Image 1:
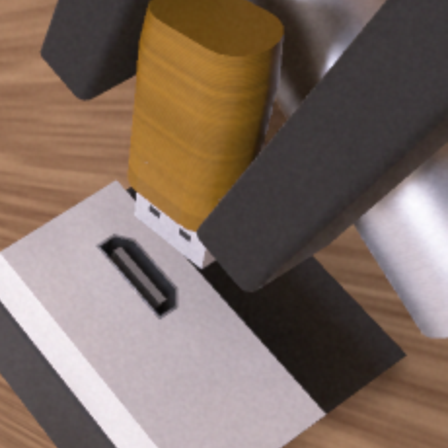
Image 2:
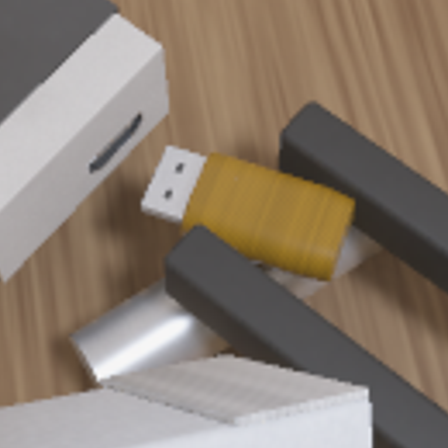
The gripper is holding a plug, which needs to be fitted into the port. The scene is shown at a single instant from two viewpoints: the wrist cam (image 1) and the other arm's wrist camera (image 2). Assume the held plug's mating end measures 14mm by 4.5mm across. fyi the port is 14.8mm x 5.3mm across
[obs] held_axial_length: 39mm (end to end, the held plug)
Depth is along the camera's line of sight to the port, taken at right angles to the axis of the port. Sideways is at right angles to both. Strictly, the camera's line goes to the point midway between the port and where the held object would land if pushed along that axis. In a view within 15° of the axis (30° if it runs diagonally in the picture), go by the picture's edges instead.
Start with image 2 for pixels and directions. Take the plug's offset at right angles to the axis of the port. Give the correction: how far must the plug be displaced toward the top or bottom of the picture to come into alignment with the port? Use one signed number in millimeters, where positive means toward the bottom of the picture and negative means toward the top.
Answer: -1 mm
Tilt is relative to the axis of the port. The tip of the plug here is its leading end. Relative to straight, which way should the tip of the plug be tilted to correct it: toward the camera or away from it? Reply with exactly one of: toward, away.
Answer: away
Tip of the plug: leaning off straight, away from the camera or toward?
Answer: Toward
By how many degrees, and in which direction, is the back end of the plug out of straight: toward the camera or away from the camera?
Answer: 5°, away from the camera
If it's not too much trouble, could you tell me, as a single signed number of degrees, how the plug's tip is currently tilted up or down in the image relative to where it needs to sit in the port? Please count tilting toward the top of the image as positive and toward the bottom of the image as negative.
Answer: -19°
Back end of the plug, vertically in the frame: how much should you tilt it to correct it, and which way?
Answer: 19°, down
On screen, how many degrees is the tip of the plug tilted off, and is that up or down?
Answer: 19°, down
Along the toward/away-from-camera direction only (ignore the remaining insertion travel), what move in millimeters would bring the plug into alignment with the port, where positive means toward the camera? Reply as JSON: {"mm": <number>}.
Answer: {"mm": 3}
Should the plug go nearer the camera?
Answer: Yes
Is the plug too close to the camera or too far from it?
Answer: Too far
